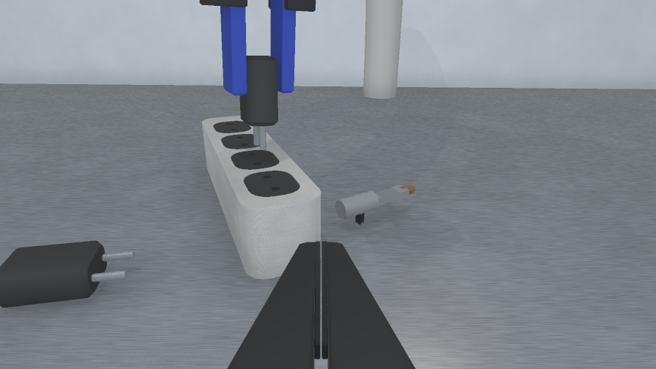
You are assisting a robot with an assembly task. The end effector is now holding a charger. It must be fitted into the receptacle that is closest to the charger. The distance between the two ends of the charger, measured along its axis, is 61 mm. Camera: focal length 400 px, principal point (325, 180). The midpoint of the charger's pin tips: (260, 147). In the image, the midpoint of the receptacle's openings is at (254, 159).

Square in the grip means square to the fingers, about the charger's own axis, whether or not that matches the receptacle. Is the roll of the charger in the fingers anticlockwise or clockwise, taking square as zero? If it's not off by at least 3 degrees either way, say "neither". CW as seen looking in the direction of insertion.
clockwise
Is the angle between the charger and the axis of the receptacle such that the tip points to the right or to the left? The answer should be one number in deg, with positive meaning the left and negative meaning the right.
+1.5
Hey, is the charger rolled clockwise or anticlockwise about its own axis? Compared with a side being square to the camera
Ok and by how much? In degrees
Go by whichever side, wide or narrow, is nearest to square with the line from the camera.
13.2 degrees anticlockwise
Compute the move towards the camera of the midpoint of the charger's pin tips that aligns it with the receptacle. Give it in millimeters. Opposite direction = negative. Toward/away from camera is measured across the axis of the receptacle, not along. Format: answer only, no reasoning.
+4
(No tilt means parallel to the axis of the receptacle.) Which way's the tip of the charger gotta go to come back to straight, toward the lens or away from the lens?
Away
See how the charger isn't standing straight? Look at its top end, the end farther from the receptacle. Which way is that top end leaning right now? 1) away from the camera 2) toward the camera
1
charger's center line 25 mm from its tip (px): (258, 111)
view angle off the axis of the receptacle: 69.7 degrees
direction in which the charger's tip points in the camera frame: [-0.01, 0.96, 0.26]
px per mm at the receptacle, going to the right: 1.4
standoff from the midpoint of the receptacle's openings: 7 mm
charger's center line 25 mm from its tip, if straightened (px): (257, 112)
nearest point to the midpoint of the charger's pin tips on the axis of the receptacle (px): (254, 149)
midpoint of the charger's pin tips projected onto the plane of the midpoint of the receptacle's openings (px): (260, 156)
